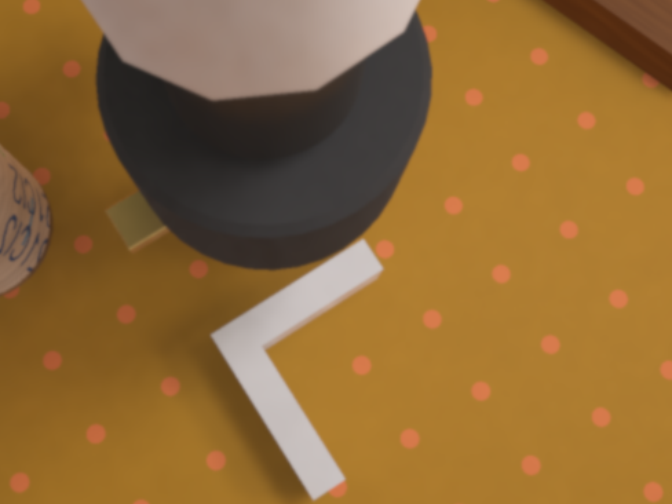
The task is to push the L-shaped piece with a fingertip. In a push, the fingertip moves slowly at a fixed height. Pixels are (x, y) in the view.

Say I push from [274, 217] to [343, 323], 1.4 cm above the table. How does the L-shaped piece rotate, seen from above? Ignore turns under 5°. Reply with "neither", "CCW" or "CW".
CW

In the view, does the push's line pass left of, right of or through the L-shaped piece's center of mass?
Right of it

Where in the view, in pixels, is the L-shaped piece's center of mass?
[292, 357]
